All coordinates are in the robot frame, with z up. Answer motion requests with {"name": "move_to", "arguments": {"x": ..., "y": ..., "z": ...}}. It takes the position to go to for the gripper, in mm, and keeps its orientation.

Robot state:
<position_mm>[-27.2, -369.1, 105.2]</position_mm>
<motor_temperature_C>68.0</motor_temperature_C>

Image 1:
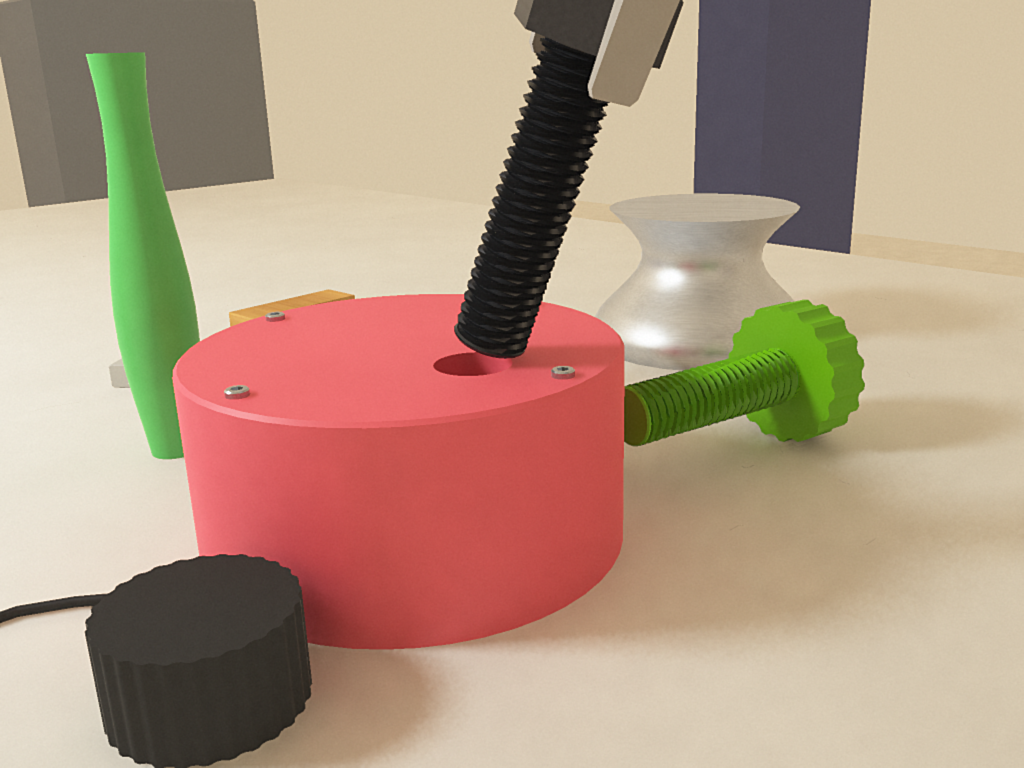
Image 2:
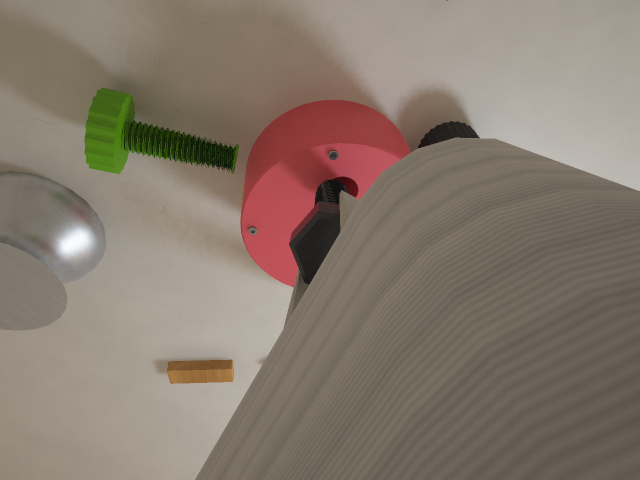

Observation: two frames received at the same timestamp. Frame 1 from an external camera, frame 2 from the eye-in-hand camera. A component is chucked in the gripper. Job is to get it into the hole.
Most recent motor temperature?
68.0 C
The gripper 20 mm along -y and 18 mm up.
{"name": "move_to", "arguments": {"x": -27.2, "y": -389.1, "z": 123.2}}
